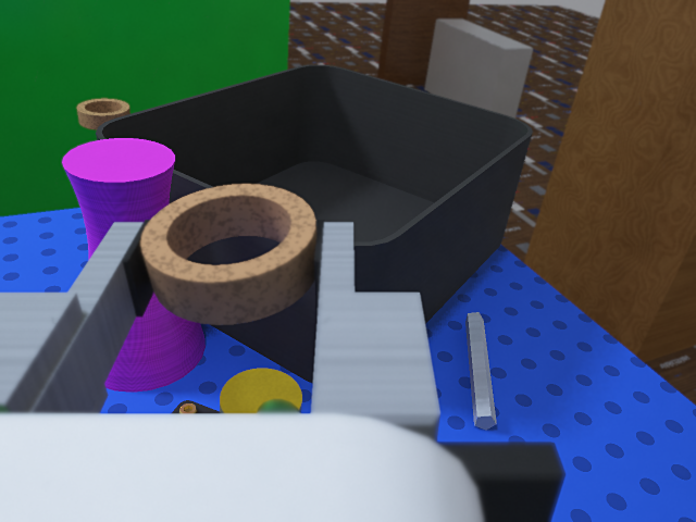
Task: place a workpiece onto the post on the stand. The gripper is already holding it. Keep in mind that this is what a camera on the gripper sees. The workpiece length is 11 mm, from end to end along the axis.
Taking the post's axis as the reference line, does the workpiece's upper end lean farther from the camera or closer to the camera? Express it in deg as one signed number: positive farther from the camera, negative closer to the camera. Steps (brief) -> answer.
If it were straight, the workpiece would be seen about 55° from end-on
It's seen about 53° from end-on
Its upper end leans 55 - 53 = 2° closer to the camera, so its lower end points farther from the camera
So: -2

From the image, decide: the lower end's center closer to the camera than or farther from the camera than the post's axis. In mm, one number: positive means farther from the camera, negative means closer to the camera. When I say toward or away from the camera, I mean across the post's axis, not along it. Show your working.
Lower end at (237, 269), post at (261, 396)
Gap along the axis ≈ 45.4 mm
Pushed straight on, it lands at (238, 408)
Its miss has a component of 11.4 px closer to the camera
Scale that way ≈ 2.77 px/mm
Offset = 11.4 / 2.77 = 4.1 mm
So: -4.1

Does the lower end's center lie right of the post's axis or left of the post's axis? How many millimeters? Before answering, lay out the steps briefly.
Lower end at (237, 269), post at (261, 396)
Gap along the axis ≈ 45.4 mm
Pushed straight on, it lands at (238, 408)
Its miss has a component of 22.9 px left
Scale that way ≈ 3.73 px/mm
Offset = 22.9 / 3.73 = 6.1 mm
So: left, 6.1 mm

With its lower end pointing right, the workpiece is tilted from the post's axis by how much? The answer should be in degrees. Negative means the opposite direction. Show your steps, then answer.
Lower end at (237, 269)
10 mm back along its center line: (230, 232)
If it were straight, that would be at (237, 231)
The difference has a component of 6.4 px left
At about 4.71 px/mm, that's 6.4 / 4.71 = 1.4 mm
Its upper end leans asin(1.4 / 10) = 8° that way, so its lower end points right
So: 8
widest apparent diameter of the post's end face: 83 px
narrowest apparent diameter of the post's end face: 61 px
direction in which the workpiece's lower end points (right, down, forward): [0.03, 0.79, 0.61]
